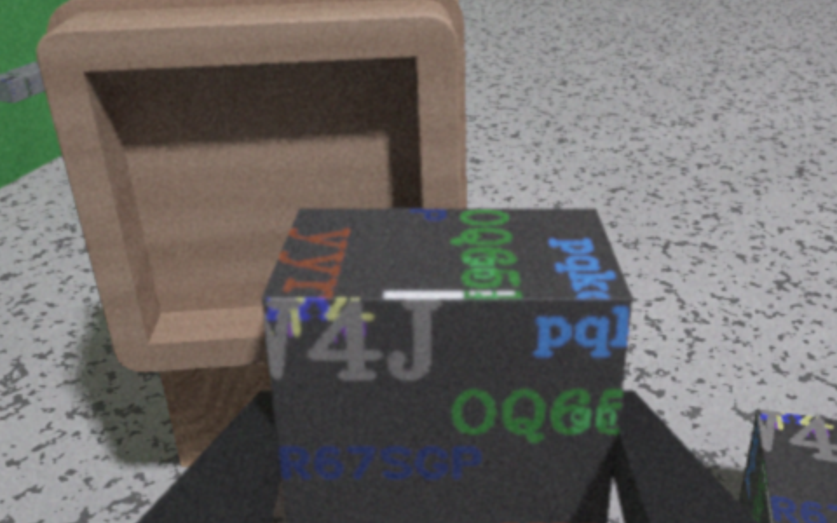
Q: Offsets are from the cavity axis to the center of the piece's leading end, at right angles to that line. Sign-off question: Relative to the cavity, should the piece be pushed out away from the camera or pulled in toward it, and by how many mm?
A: In toward the camera, 16.5 mm
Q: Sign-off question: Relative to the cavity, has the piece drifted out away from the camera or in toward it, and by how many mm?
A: Out away from the camera, 16.5 mm
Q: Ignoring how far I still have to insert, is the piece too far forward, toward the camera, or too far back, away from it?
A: It's too far back.
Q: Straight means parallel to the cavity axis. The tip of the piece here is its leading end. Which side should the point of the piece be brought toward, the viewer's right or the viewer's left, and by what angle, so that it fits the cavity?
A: The viewer's left, 5°
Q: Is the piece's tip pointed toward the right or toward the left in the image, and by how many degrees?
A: Toward the right, 5°
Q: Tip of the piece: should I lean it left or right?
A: Left.
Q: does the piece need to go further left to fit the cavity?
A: yes
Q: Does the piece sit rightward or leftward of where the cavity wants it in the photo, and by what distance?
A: Rightward, 27.9 mm
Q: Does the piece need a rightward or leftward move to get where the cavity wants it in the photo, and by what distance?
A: Leftward, 27.9 mm
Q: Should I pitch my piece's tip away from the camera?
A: No.
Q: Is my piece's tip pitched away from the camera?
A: Yes.
